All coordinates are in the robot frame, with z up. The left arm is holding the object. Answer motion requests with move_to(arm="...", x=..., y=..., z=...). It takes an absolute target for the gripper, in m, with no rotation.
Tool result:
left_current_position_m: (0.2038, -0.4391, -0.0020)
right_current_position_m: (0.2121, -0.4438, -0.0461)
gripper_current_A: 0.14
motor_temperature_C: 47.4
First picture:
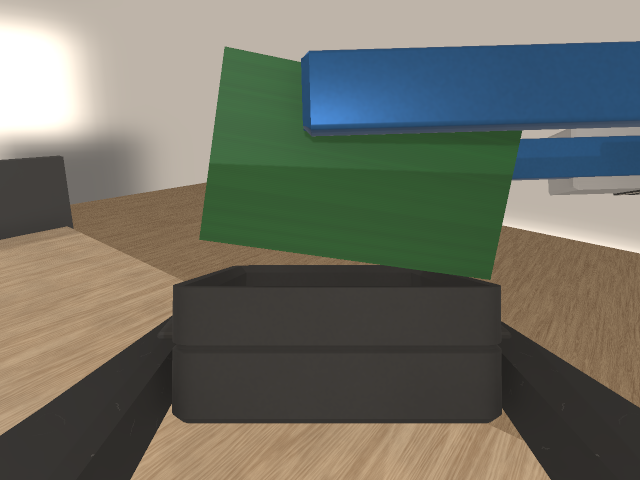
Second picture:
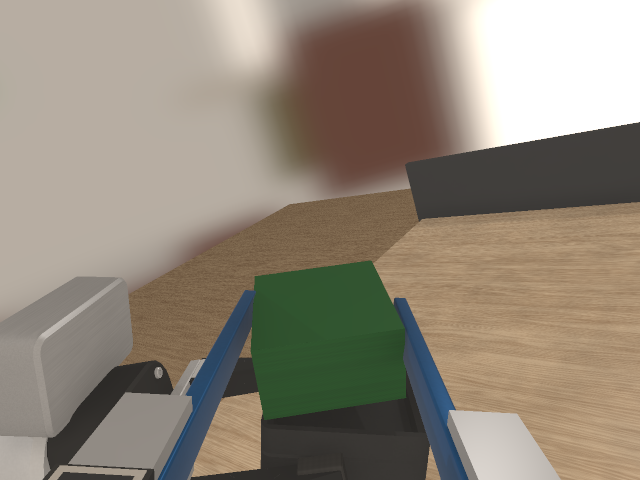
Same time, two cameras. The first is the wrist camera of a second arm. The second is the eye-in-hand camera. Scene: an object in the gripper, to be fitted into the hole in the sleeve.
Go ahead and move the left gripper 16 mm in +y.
move_to(arm="left", x=0.2038, y=-0.4231, z=-0.0020)
